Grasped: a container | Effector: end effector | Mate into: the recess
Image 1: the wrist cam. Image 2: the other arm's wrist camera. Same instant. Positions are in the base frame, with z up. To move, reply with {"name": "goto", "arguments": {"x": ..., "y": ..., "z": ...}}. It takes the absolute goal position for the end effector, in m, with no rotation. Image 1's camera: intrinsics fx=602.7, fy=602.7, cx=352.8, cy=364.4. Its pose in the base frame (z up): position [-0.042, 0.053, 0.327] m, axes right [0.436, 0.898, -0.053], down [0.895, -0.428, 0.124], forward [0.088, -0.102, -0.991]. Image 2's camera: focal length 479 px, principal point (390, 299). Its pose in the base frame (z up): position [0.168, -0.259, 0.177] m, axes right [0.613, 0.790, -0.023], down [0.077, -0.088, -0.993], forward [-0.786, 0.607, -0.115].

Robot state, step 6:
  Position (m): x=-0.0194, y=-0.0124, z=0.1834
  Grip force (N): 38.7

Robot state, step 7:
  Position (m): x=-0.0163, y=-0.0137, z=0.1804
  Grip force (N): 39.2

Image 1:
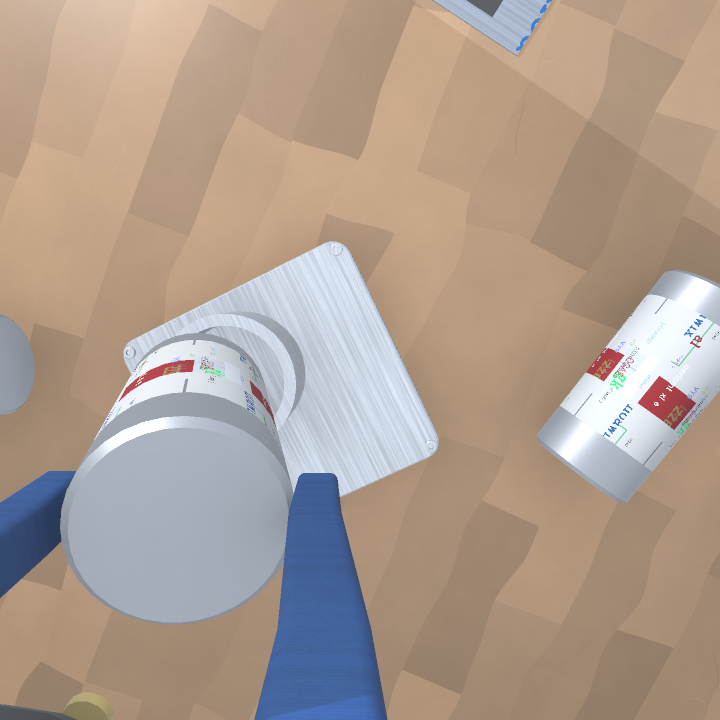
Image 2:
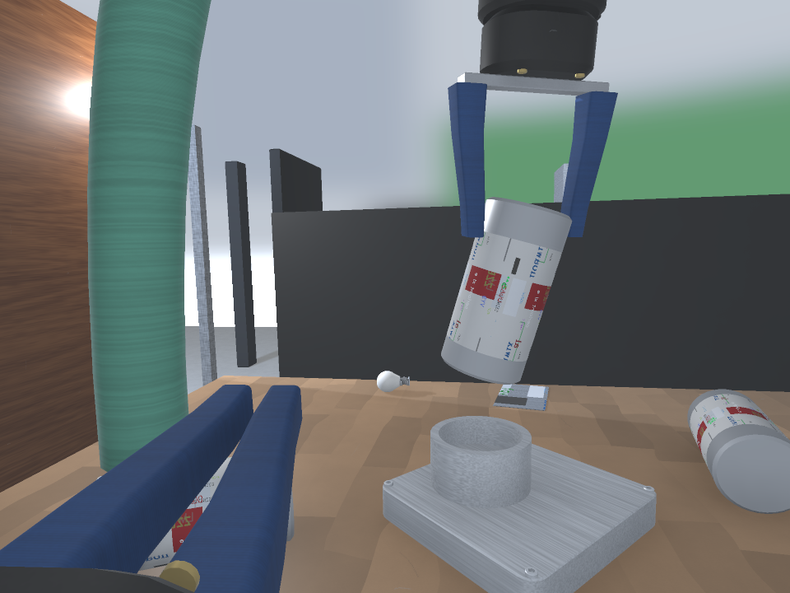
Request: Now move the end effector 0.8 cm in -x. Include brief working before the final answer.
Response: Now at x=-0.0163, y=-0.0137, z=0.1804
Move by x=-0.0080, y=0.0000, z=0.0000
x: -0.0163 - 0.0080 = -0.0243
y: -0.0137 + 0.0000 = -0.0137
z: 0.1804 + 0.0000 = 0.1804
Answer: {"name": "goto", "arguments": {"x": -0.0243, "y": -0.0137, "z": 0.1804}}

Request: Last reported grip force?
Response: 39.2 N
